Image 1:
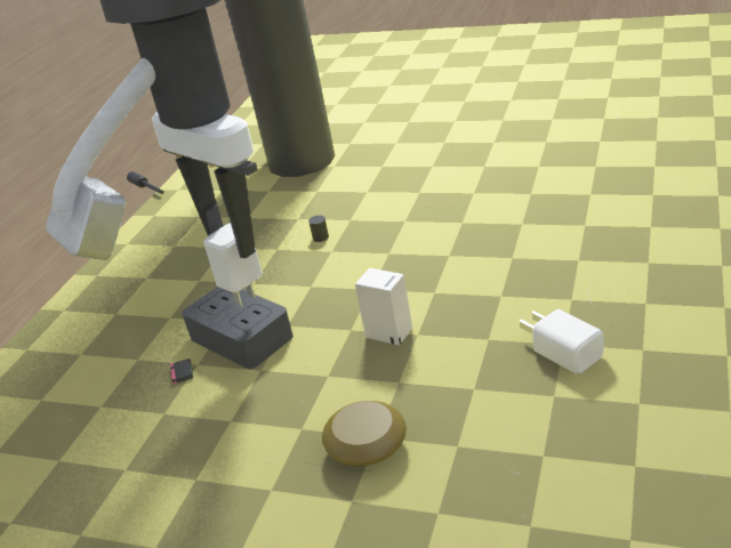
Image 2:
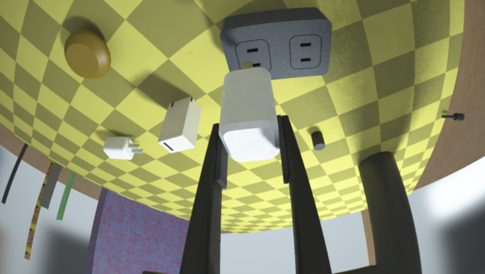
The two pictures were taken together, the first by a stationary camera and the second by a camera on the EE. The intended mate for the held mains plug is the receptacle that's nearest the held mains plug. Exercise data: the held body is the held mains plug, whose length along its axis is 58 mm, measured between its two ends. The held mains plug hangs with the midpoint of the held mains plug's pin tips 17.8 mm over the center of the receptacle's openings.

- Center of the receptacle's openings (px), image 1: (250, 316)
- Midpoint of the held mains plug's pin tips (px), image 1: (245, 300)
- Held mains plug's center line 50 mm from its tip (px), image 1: (229, 243)
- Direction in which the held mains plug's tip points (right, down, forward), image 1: [0.15, 0.83, 0.53]
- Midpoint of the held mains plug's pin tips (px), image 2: (248, 69)
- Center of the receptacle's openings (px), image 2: (253, 58)
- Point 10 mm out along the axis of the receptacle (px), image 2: (254, 65)
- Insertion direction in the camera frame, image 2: [0.00, -0.81, 0.59]
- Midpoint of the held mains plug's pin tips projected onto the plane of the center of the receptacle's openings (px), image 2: (248, 55)
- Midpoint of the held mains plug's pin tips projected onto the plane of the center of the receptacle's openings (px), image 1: (251, 320)

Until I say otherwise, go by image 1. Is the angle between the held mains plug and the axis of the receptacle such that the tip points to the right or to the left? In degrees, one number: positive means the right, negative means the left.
0

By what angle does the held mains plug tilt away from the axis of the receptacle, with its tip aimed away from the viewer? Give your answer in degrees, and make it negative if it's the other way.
0

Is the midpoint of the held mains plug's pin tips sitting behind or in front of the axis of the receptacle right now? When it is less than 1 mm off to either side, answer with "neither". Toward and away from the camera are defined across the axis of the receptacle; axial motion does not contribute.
In front

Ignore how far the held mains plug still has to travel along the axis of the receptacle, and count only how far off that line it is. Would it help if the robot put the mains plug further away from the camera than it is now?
Yes
